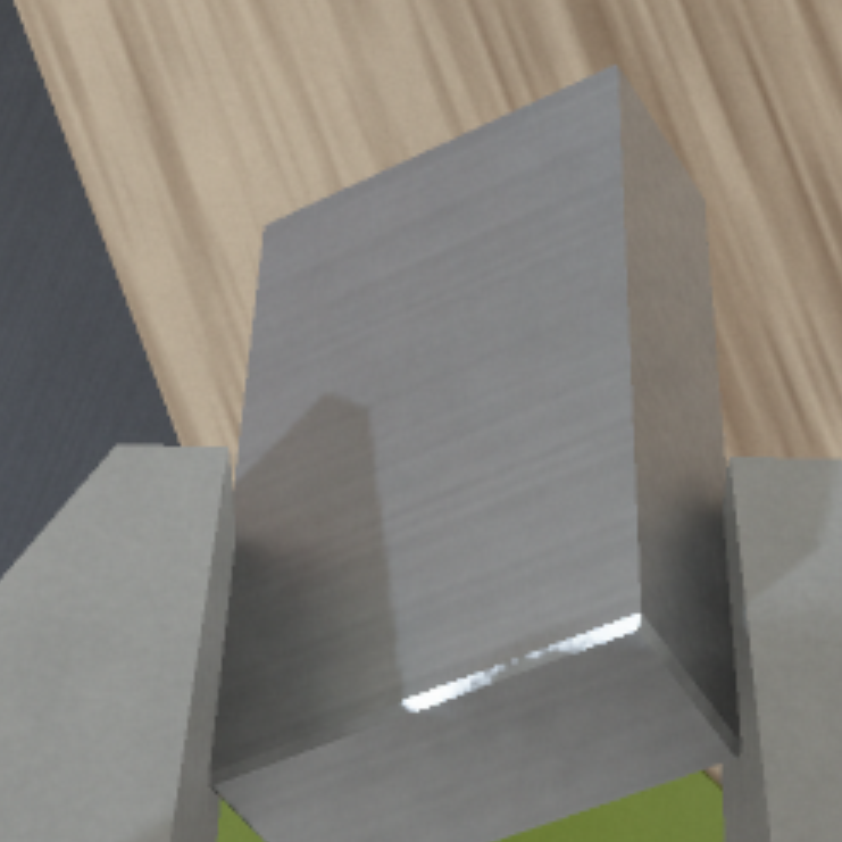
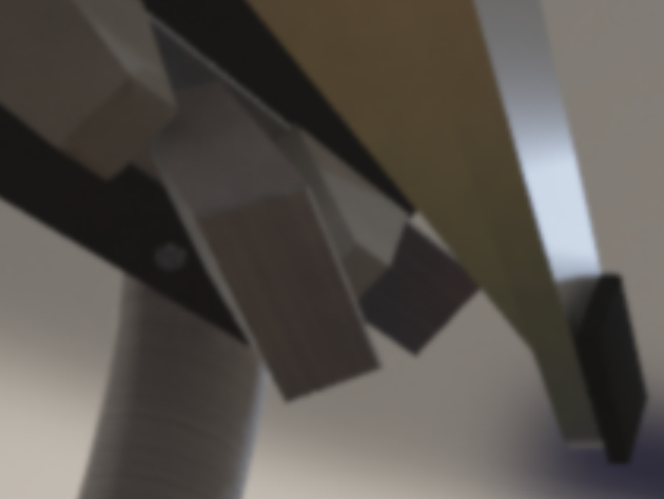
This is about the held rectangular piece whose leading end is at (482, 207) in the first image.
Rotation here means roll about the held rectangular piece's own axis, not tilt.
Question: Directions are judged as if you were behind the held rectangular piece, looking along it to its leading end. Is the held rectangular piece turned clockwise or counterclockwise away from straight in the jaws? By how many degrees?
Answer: counterclockwise, 31°
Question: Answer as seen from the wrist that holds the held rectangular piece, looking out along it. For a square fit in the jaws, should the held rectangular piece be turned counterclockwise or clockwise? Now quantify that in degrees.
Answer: clockwise, 31°
